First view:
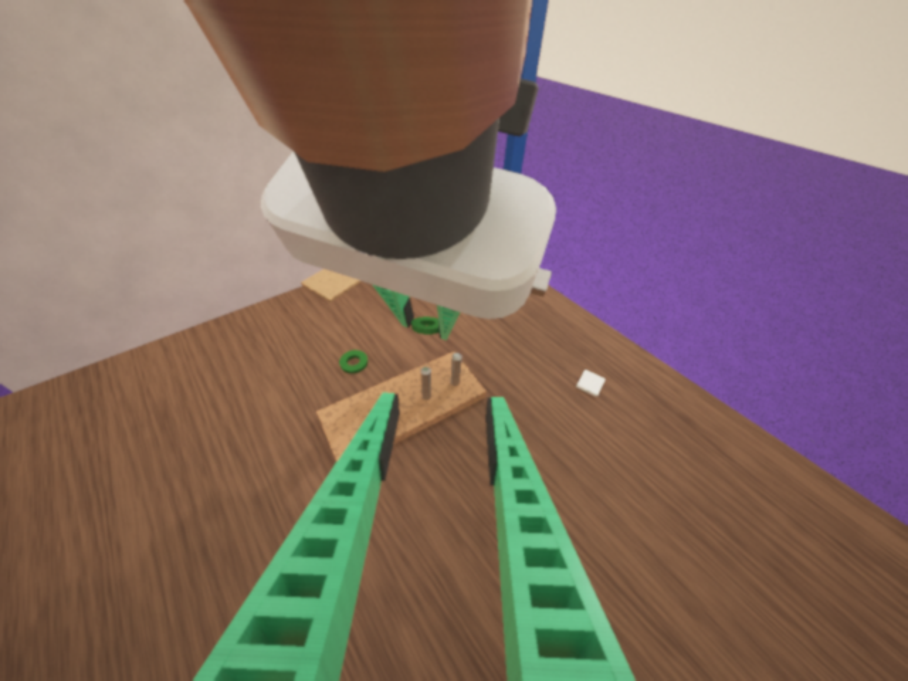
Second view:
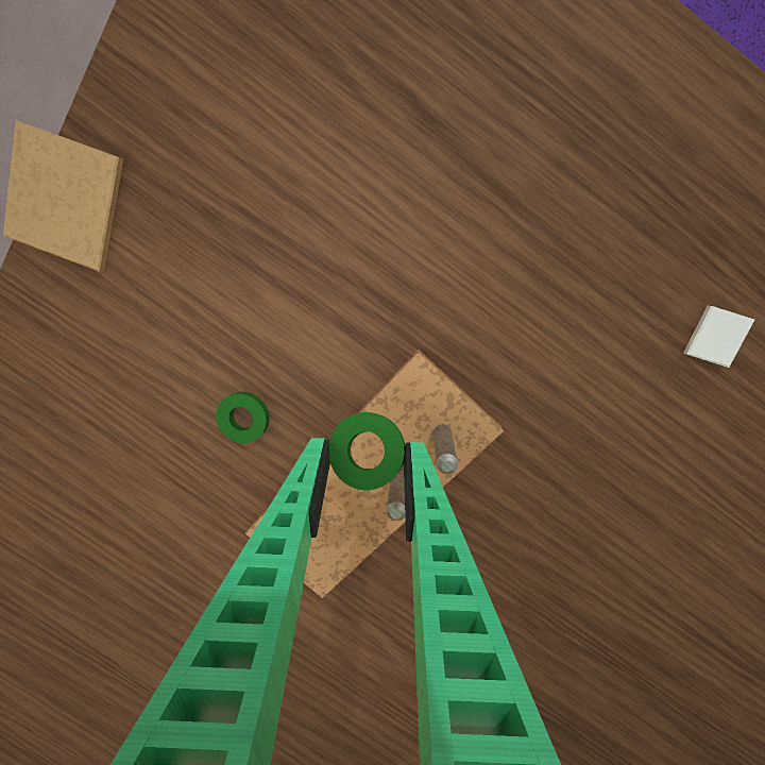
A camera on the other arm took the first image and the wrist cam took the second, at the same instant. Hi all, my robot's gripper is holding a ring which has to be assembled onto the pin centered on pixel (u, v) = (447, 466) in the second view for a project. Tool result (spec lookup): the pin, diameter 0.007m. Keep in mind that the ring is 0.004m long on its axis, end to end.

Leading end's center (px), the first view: (427, 328)
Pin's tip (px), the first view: (456, 355)
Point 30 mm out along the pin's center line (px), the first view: (458, 322)
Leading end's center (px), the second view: (368, 450)
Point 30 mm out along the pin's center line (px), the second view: (455, 519)
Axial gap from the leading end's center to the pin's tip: 10.0 mm
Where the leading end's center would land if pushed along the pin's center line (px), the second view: (372, 437)
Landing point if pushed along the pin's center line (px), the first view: (427, 338)
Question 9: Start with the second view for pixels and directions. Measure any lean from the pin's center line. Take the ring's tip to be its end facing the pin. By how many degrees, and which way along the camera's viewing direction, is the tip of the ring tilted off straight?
20° away from the camera
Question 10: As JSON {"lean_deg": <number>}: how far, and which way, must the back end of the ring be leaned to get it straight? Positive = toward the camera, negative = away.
{"lean_deg": -20}
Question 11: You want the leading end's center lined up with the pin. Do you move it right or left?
Right
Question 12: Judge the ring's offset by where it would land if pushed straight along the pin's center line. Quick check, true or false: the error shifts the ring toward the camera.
True
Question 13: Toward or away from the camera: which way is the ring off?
Toward the camera
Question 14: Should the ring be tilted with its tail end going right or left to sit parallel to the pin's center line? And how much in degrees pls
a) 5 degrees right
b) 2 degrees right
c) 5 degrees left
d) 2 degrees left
a
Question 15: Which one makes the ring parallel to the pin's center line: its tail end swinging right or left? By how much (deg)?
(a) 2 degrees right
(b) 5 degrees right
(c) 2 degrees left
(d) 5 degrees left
b
